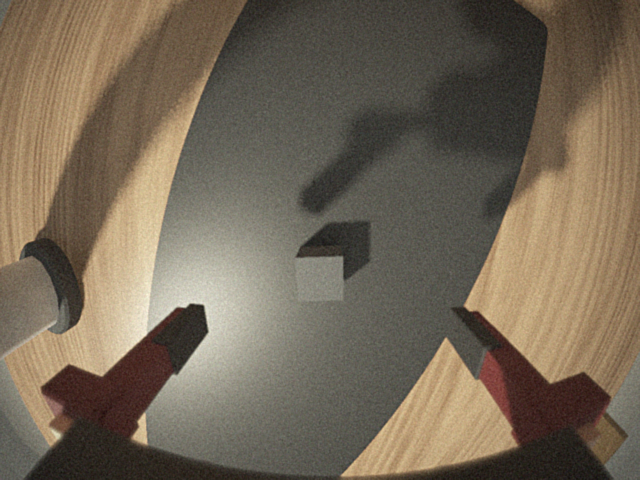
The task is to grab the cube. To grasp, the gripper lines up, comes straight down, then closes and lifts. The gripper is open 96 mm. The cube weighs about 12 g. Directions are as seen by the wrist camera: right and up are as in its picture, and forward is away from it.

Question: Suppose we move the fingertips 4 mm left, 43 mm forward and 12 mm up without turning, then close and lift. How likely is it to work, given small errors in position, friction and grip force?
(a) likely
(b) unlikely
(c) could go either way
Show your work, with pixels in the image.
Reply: Open fingertips: [230, 276] and [407, 279]
Their height above the table: 20 mm
Way in: clear.
The fingers overlap it by 4 mm from their tips.
Width at the pads: 23 mm
Once gripped, the pads press on it head-on.
Weight: about 12 g
Center of mass: [320, 272], 1 mm horizontally from the middle of where it's gripped
The pads can hold that.
Answer: a

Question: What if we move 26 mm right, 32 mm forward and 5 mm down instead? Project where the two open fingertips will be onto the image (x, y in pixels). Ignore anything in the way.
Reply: [280, 313] and [463, 311]

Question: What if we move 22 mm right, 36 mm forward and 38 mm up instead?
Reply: [273, 227] and [457, 230]

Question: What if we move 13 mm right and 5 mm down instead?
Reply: [237, 332] and [472, 330]

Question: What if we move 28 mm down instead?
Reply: [213, 380] and [439, 383]

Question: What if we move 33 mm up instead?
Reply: [204, 236] and [450, 239]

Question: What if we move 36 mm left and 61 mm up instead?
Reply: [137, 173] and [360, 163]

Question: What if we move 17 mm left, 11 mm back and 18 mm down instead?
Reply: [163, 364] and [412, 379]

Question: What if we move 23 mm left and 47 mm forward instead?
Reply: [202, 294] and [371, 300]
